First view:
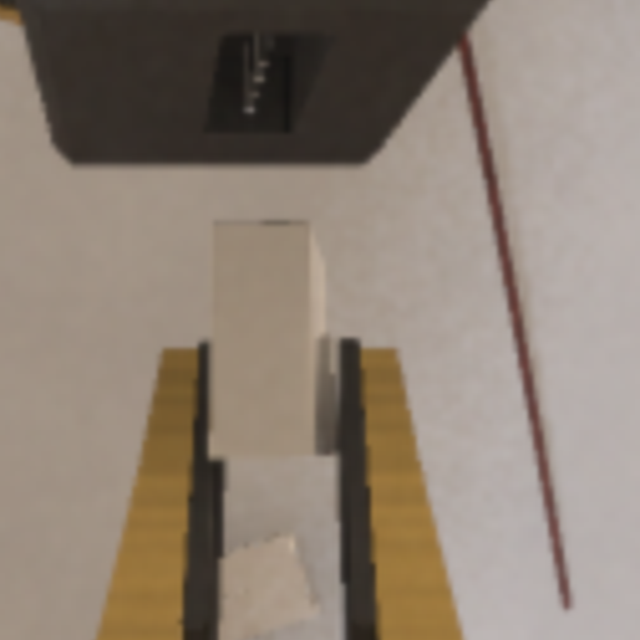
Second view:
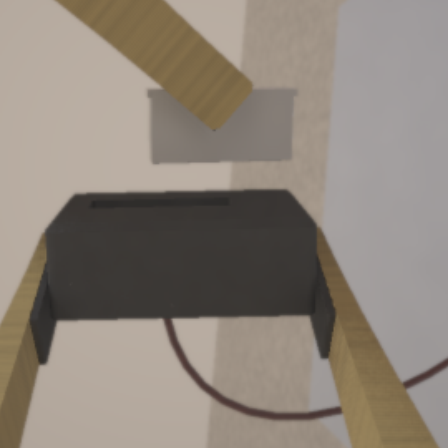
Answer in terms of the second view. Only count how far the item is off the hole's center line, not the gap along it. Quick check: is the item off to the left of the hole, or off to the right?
It's off to the right.
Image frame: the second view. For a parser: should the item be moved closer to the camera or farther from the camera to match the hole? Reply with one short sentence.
It should be moved closer to the camera.
